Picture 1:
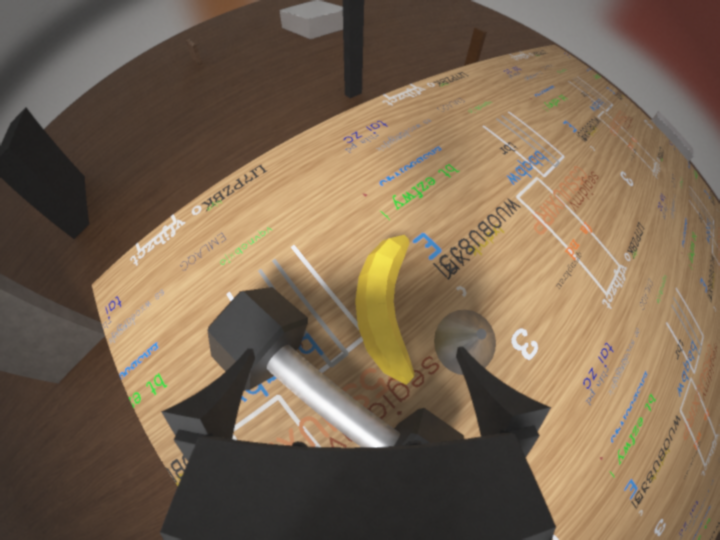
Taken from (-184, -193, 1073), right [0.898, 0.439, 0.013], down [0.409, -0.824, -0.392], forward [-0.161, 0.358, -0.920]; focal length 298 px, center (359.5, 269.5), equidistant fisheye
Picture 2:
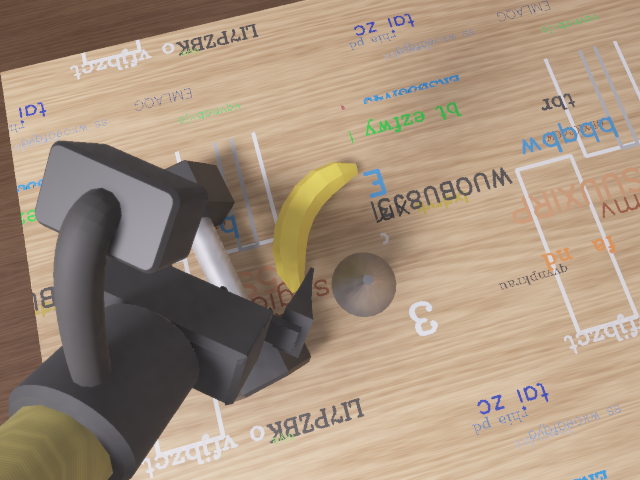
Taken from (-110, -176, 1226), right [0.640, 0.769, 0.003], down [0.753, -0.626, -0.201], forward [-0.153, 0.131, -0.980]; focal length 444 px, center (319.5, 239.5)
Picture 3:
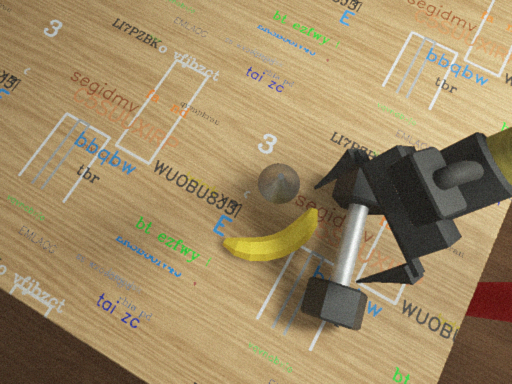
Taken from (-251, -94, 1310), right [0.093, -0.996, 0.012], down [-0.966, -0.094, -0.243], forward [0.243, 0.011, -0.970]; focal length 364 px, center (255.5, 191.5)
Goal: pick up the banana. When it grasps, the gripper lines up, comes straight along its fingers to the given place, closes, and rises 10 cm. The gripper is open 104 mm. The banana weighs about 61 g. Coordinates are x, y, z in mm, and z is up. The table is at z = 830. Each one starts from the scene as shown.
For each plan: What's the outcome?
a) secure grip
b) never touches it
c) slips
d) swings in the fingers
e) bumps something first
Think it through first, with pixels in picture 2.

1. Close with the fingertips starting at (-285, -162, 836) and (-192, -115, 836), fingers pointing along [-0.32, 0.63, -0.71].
Open fingertips: (209, 173) and (312, 216)
Their height above the table: 6 mm
Way in: a finger hits the dumbbell at (158, 212).
Answer: e

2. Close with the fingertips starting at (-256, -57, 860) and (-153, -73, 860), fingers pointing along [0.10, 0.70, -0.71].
Open fingertips: (316, 116) and (379, 213)
Their height above the table: 30 mm
Way in: clear.
Between the pads: nothing. They close 8 mm to the side of it.
Answer: b
